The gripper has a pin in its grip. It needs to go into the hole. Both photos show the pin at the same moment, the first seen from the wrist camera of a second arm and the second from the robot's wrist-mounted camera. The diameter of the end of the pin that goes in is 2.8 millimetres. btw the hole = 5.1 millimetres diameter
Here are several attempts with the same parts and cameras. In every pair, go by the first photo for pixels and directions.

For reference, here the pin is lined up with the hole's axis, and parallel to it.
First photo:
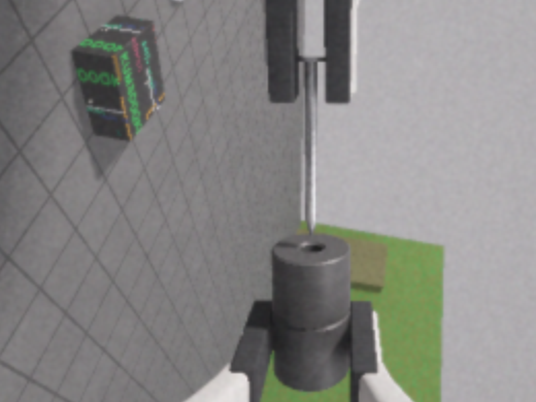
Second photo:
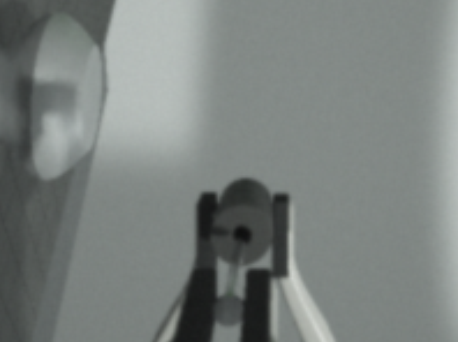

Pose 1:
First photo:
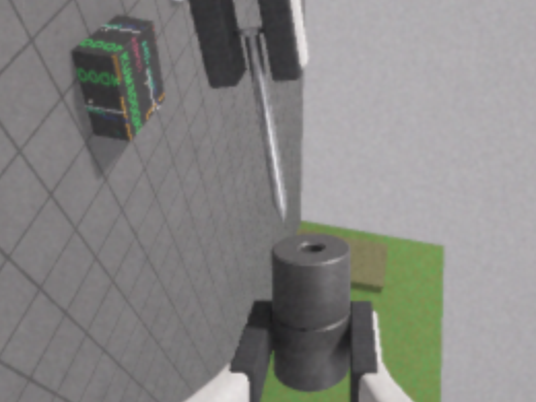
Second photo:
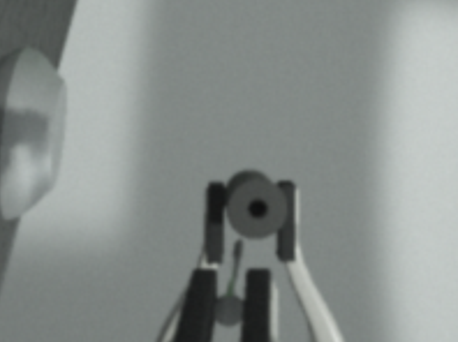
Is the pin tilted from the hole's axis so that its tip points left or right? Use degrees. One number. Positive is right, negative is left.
+7.6

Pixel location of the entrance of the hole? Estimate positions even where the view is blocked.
[311, 247]

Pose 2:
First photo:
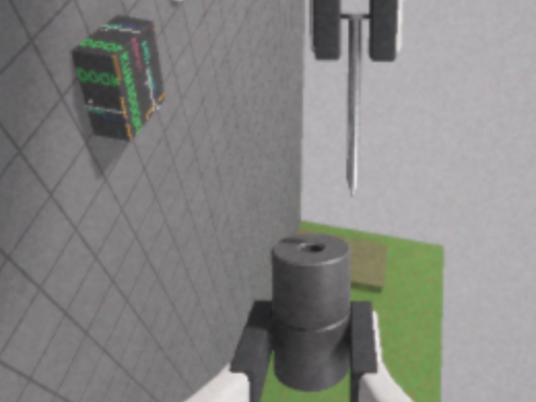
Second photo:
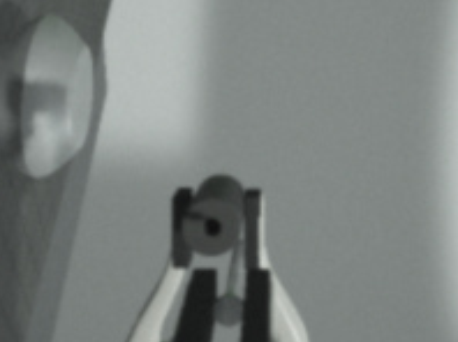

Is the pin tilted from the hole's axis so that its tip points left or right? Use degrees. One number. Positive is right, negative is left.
0.0

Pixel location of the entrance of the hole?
[311, 247]

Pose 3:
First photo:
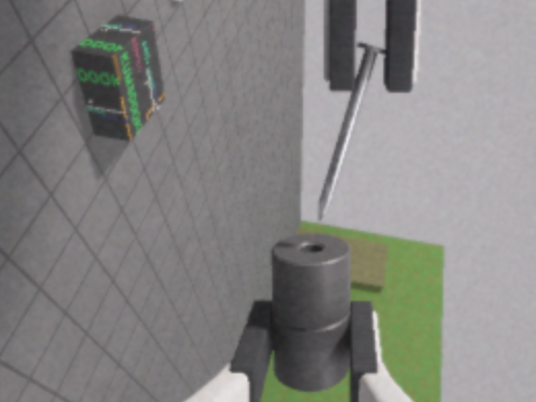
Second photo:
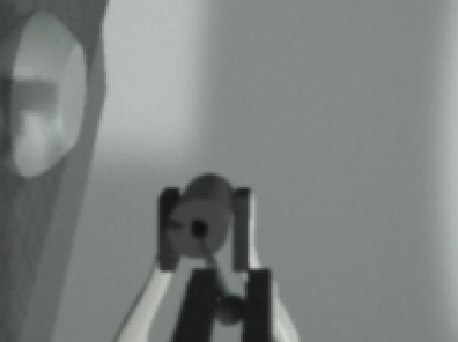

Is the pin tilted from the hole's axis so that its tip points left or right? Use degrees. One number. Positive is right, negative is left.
-16.0

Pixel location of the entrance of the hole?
[311, 247]

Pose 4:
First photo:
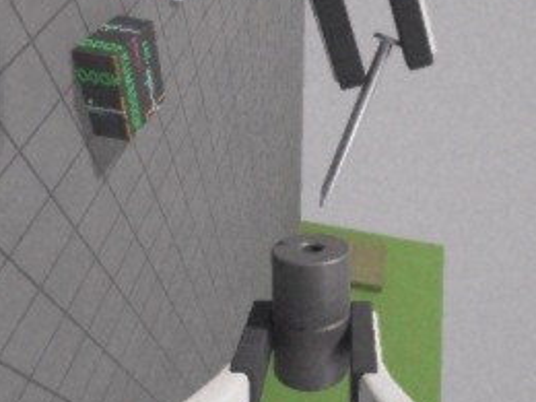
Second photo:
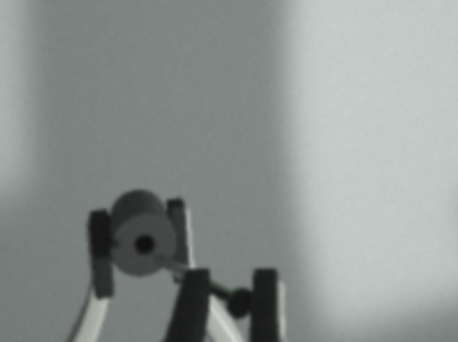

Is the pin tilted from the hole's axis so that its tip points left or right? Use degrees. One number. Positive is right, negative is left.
-21.0

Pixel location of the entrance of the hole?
[311, 247]

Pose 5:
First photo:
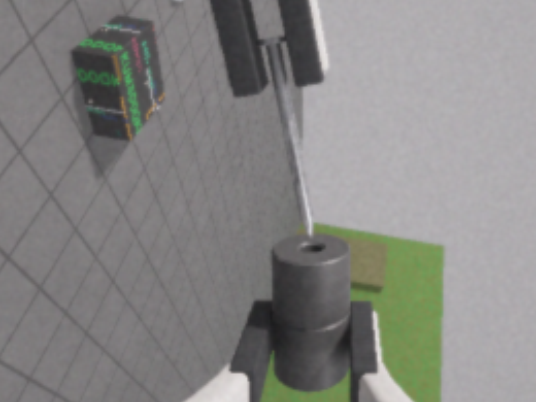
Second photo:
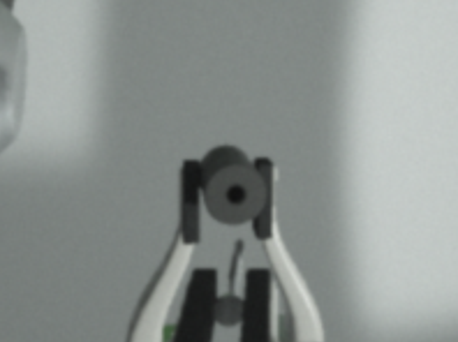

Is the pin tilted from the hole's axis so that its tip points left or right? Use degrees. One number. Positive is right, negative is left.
+10.4

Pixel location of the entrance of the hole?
[311, 247]
